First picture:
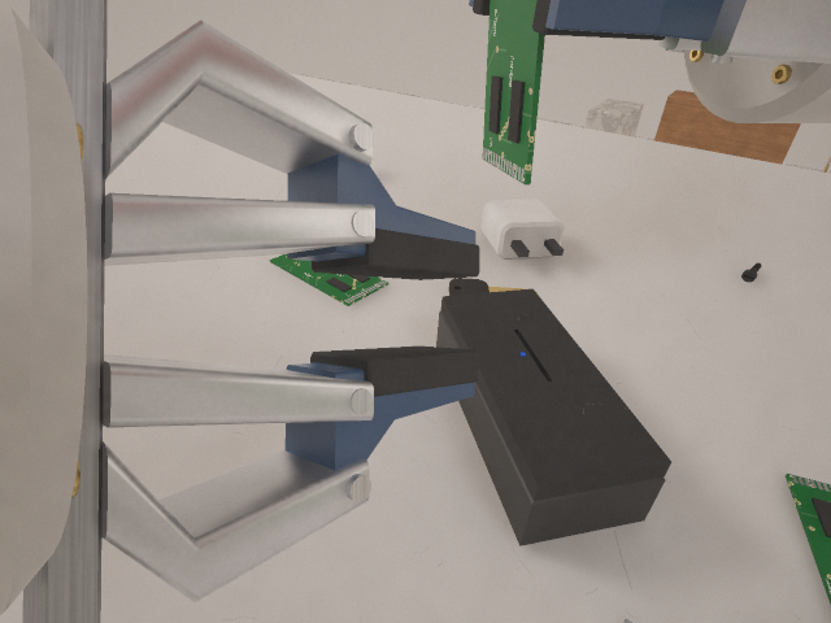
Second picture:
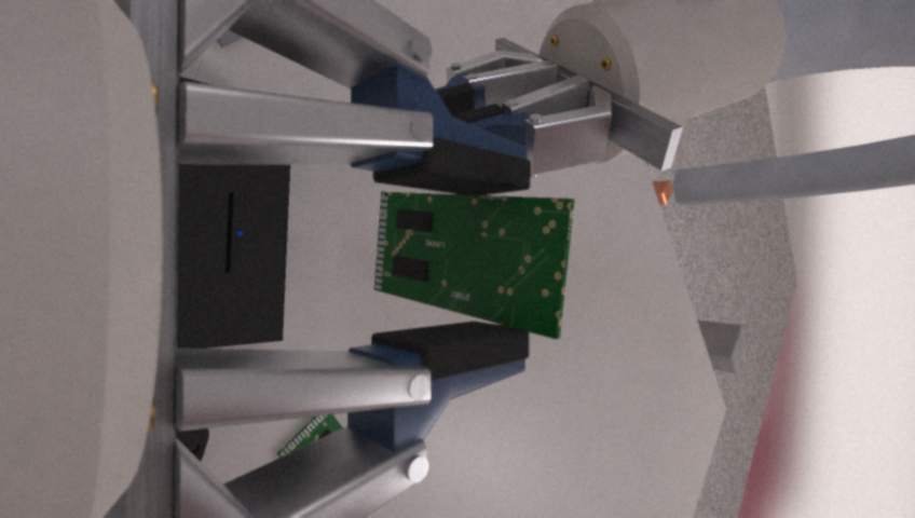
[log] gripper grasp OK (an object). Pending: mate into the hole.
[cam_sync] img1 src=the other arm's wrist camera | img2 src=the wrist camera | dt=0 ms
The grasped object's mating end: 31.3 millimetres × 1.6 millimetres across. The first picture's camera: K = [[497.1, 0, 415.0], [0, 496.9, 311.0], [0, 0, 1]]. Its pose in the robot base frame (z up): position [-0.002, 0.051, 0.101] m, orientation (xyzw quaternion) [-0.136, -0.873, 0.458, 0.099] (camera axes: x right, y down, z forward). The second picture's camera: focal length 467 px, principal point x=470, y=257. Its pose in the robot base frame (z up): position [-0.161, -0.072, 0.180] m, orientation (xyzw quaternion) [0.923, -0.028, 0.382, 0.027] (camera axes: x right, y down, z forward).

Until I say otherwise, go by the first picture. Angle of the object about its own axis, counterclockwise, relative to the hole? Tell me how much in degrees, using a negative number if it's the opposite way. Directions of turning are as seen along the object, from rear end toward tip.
1.4
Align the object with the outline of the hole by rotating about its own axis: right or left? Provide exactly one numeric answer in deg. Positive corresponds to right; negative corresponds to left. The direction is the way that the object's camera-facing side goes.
-1.4
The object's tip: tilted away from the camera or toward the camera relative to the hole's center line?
Toward
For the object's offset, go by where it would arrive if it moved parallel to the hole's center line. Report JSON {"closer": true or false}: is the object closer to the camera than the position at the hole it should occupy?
{"closer": true}
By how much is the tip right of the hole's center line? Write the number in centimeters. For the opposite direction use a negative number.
-2.02
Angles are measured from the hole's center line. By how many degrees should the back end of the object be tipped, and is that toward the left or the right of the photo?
4.8°, toward the right.
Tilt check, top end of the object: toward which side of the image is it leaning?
Left
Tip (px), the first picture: x=504, y=171
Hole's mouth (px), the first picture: x=532, y=353
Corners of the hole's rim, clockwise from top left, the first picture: x=513, y=329, x=518, y=329, x=552, y=381, x=547, y=381
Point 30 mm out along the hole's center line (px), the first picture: x=547, y=286
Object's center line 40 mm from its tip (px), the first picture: x=515, y=13
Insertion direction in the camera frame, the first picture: [-0.05, 0.83, 0.56]
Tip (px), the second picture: x=379, y=241
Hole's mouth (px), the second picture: x=229, y=232
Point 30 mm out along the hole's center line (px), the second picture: x=259, y=232
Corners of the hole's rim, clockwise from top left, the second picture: x=228, y=192, x=233, y=192, x=230, y=273, x=225, y=273
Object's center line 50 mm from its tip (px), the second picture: x=501, y=259
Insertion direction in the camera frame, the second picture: [-0.71, -0.03, 0.71]
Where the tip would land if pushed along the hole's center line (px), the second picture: x=284, y=240
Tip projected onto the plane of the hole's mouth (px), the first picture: x=476, y=356
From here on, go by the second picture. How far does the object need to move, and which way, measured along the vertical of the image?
3.4 mm toward the top
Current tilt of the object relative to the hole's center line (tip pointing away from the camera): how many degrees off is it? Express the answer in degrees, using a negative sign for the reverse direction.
-2.5
